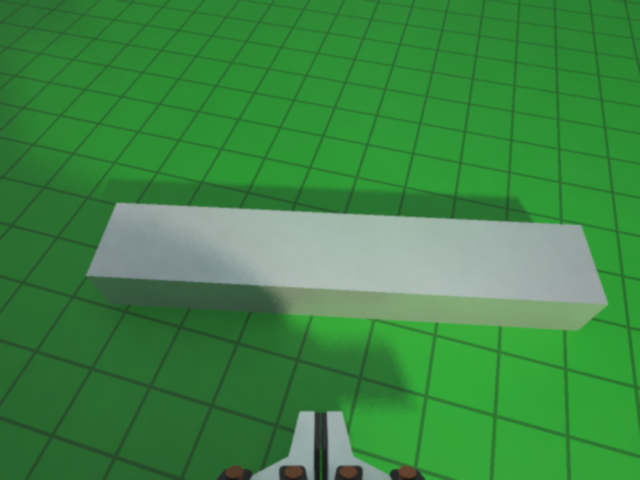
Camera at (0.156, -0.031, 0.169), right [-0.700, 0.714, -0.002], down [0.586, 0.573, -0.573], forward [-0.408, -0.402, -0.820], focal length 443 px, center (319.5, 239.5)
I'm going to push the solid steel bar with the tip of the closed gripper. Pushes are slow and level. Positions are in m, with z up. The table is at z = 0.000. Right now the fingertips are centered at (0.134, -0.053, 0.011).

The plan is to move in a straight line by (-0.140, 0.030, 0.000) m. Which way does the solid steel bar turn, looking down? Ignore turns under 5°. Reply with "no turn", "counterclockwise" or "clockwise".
counterclockwise
